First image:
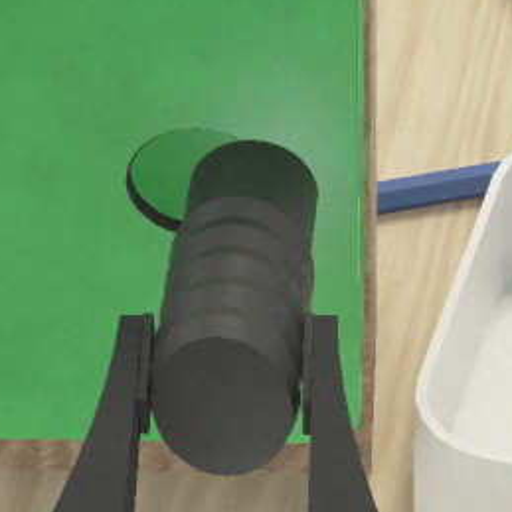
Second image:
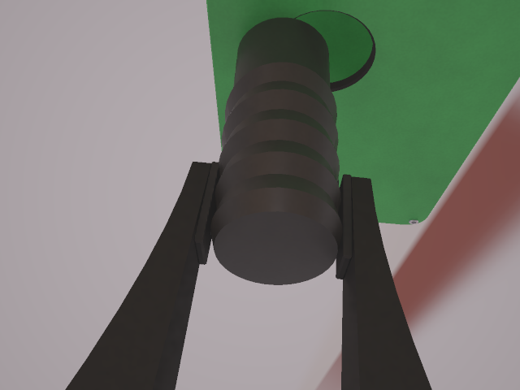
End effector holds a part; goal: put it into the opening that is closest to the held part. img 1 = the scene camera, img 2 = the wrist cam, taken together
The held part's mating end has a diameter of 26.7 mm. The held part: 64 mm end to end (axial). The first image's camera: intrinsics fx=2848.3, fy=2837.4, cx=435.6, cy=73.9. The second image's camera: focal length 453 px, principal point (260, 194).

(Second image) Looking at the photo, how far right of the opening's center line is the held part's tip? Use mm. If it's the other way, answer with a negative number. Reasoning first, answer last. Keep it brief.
Leading end at (282, 54), opening at (322, 55)
Gap along the axis ≈ 0.7 mm
Pushed straight in, it lands at (283, 52)
Its miss has a component of 39.6 px left
Scale that way ≈ 3.4 px/mm
Offset = 39.6 / 3.4 = 11.6 mm
Answer: -11.6

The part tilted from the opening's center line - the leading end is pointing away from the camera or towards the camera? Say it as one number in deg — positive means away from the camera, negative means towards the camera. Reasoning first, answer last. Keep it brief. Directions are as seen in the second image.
If it were straight, the part would be seen about 41° from end-on
It's seen about 41° from end-on
Its rear end leans 41 - 41 = 0°
Answer: 0

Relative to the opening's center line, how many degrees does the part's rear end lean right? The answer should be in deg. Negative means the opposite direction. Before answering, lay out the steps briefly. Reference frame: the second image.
Leading end at (282, 54)
50 mm back along its center line: (277, 199)
If it were straight, that would be at (268, 198)
The difference has a component of 8.3 px right
At about 4.23 px/mm, that's 8.3 / 4.23 = 2.0 mm
Its rear end leans asin(2.0 / 50) = 2° that way, so its leading end points left
Answer: 2
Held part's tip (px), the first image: (254, 186)
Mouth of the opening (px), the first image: (198, 183)
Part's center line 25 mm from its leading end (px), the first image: (242, 268)
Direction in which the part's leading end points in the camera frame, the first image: [0.05, -0.63, 0.78]
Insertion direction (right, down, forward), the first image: [0.01, -0.63, 0.77]
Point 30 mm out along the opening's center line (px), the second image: (320, 134)
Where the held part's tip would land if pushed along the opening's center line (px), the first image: (254, 184)
